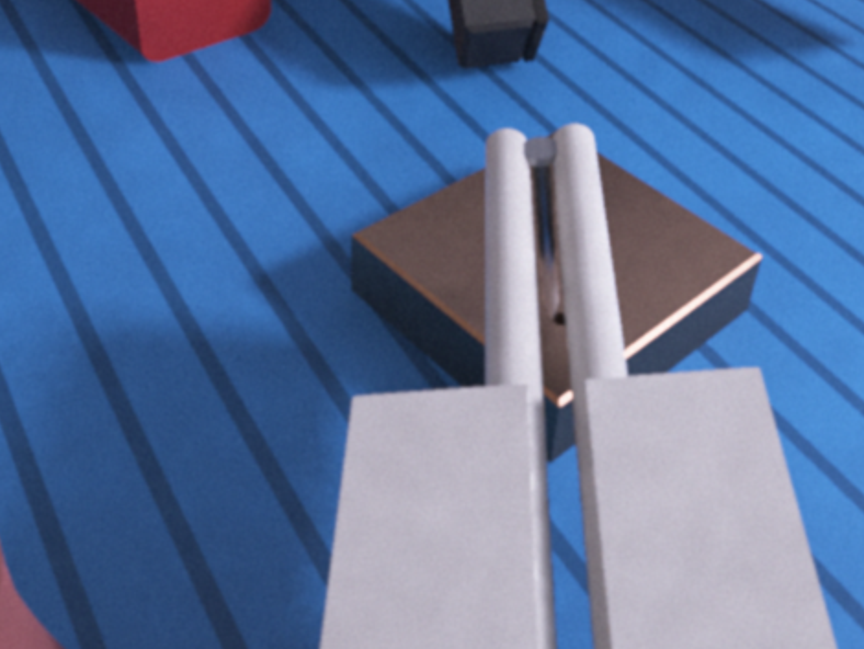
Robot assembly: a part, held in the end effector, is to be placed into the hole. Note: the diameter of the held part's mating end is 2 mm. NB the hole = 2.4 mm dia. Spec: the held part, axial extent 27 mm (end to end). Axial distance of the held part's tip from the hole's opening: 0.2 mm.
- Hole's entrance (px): [561, 319]
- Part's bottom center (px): [552, 318]
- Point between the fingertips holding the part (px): [542, 187]
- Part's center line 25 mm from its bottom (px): [541, 163]
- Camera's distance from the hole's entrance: 14.4 cm
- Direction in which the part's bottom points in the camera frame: [0.05, 0.83, 0.56]
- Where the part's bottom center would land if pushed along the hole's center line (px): [551, 319]
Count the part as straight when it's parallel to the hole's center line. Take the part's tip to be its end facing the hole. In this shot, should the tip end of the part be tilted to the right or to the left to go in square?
It should be tilted to the left.
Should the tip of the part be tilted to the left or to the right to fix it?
The tip should be tilted to the left.
